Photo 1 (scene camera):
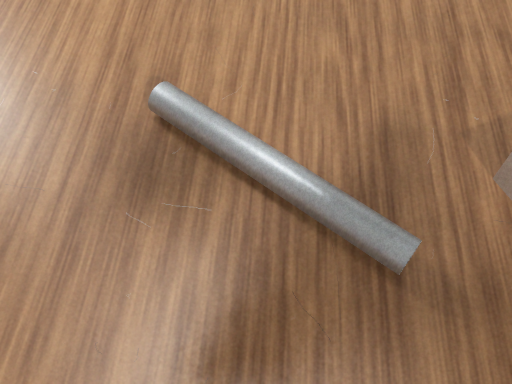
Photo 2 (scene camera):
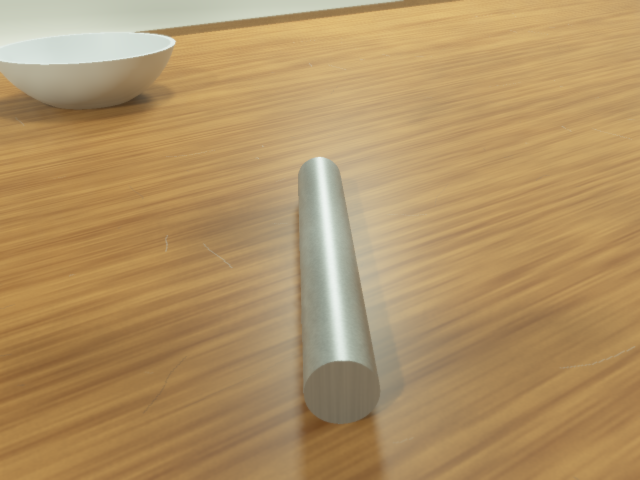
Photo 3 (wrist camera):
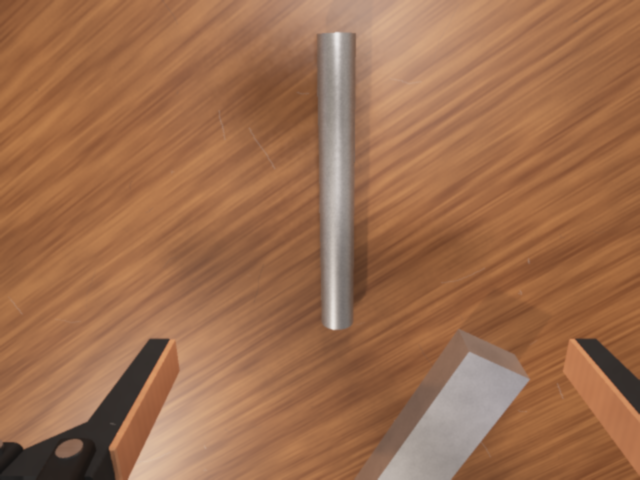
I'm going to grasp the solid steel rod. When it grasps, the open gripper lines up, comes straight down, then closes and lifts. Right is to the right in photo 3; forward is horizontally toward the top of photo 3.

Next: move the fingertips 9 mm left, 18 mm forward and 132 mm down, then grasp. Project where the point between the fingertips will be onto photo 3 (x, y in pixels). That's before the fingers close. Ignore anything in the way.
(333, 175)

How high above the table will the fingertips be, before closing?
15 mm

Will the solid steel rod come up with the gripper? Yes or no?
No
